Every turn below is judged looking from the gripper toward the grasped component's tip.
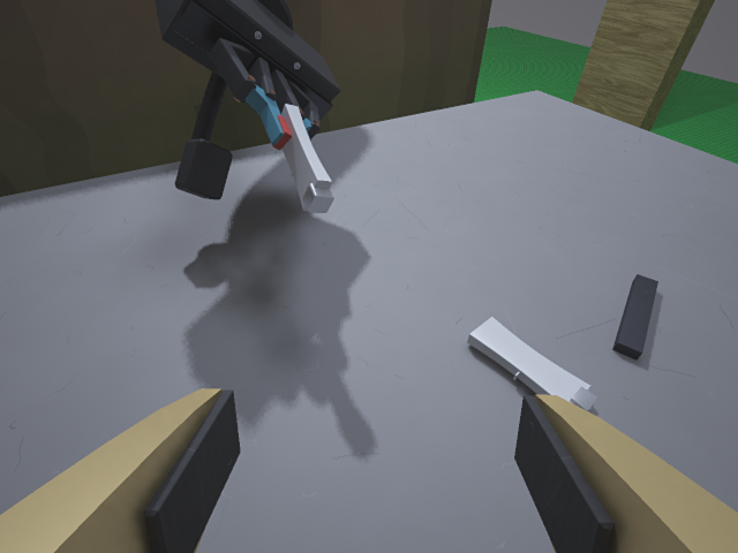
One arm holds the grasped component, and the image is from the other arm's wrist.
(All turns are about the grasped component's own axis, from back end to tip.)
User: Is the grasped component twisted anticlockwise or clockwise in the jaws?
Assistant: Clockwise

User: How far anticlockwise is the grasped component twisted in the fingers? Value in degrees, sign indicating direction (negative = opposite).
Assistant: -20
